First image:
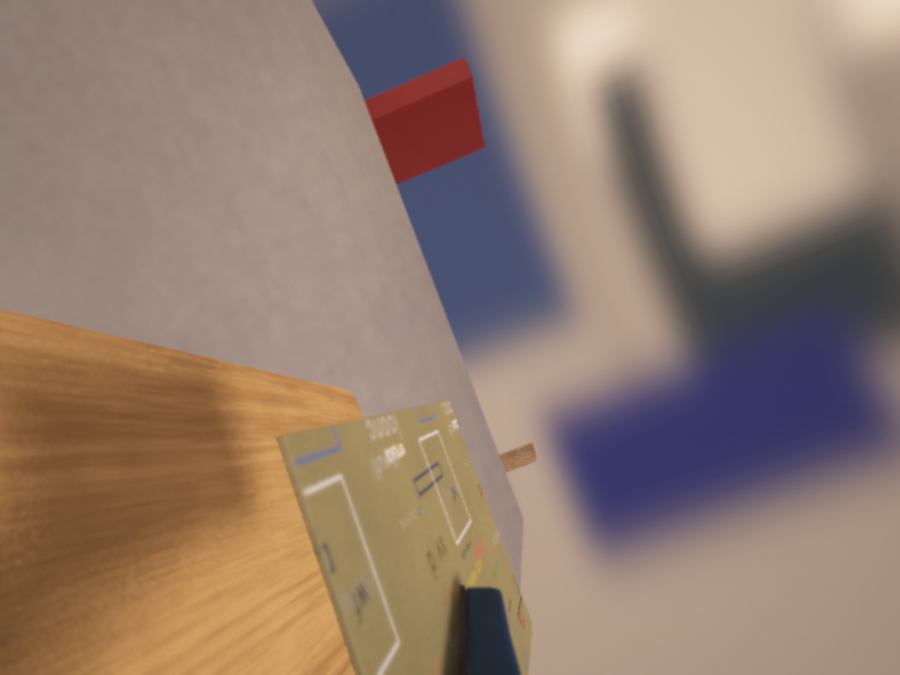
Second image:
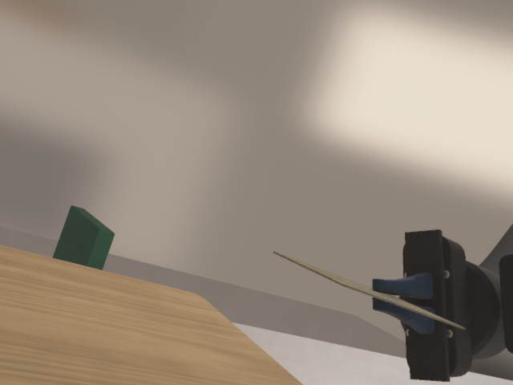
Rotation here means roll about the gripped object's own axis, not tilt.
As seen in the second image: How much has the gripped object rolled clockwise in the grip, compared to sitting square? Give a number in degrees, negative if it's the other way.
21
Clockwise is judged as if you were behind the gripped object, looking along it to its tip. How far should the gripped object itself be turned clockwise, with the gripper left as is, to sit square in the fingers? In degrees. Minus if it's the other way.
21
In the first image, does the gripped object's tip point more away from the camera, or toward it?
away
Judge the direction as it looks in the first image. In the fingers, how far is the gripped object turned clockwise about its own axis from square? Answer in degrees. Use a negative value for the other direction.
-21
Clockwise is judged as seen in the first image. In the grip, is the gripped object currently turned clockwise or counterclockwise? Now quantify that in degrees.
counterclockwise, 21°
